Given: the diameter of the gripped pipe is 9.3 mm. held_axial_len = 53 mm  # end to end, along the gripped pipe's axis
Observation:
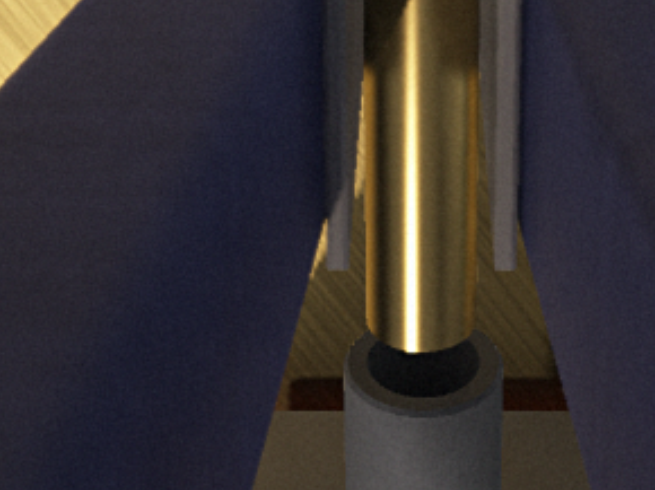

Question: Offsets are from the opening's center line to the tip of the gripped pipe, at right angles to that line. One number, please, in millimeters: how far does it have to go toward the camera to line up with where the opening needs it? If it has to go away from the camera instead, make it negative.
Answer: -3.5 mm

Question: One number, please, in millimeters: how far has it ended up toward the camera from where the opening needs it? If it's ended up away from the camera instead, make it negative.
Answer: +3.5 mm
